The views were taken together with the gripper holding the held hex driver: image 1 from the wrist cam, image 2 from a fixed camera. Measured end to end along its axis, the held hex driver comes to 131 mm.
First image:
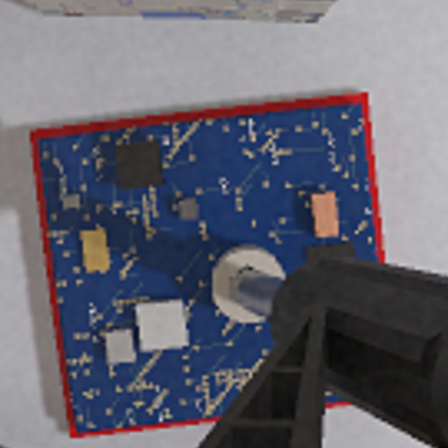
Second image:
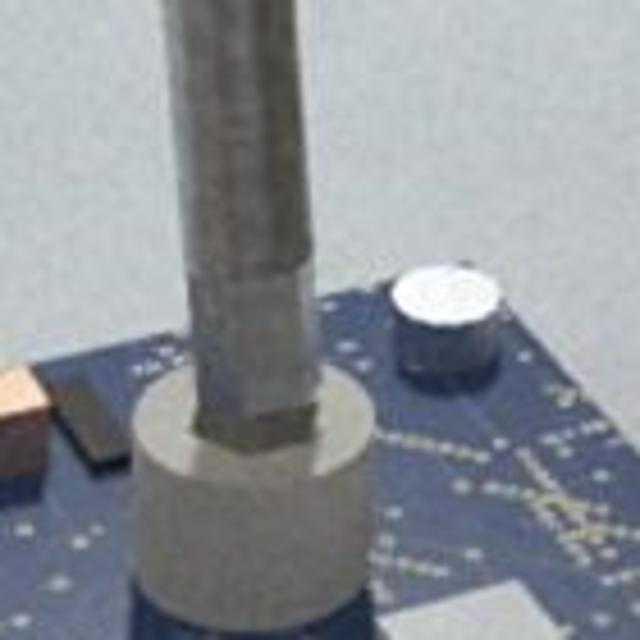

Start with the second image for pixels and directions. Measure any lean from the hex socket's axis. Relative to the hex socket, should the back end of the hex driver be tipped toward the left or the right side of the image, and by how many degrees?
Toward the right side, 5.2 degrees
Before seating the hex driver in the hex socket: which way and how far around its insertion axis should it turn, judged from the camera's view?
counterclockwise 5.9°
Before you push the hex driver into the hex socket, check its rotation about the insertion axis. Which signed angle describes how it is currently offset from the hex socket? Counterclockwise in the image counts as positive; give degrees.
-5.9°
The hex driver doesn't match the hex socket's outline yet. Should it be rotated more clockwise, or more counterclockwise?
It should be rotated more counterclockwise.
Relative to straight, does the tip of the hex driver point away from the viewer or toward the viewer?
toward
